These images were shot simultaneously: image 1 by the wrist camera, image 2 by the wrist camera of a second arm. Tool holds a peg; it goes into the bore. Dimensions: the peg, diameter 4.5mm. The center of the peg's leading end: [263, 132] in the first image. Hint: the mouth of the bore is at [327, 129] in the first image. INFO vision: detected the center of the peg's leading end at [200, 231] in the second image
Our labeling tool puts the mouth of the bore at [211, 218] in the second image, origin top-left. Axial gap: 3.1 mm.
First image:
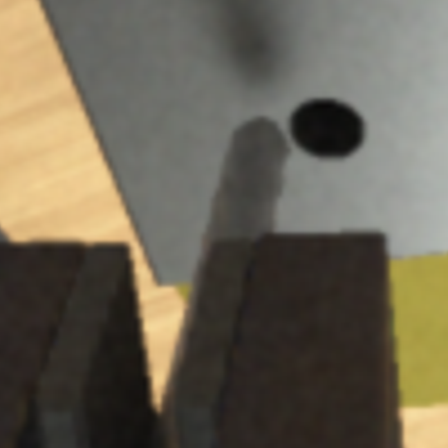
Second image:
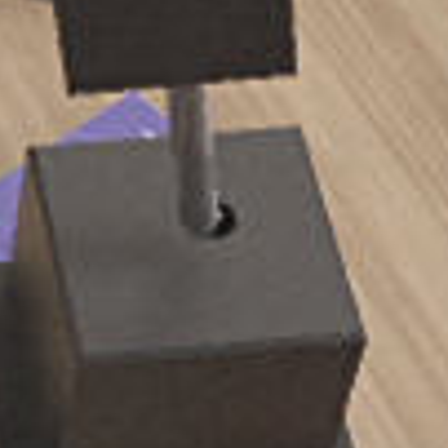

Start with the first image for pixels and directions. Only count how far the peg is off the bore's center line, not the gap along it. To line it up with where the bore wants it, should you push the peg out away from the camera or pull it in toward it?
Push out

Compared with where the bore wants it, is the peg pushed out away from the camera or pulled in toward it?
Pulled in

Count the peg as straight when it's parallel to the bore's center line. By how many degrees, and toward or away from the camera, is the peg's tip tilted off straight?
12 degrees, away from the camera.

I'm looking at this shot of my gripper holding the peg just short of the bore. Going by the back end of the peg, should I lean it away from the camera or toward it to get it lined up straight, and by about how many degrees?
Away from the camera, 12°

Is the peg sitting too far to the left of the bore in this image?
Yes

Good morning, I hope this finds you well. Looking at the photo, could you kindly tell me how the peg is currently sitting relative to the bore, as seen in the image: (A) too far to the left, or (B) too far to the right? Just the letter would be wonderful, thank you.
A
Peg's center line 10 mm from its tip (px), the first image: [248, 195]
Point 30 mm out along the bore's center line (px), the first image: [278, 408]
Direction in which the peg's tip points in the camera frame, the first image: [-0.02, -0.54, 0.84]
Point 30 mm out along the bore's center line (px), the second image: [249, 51]
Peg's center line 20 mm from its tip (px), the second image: [188, 115]
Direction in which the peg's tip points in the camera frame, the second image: [0.16, 0.71, 0.68]
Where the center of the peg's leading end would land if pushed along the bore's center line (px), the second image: [196, 247]
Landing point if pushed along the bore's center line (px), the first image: [268, 107]
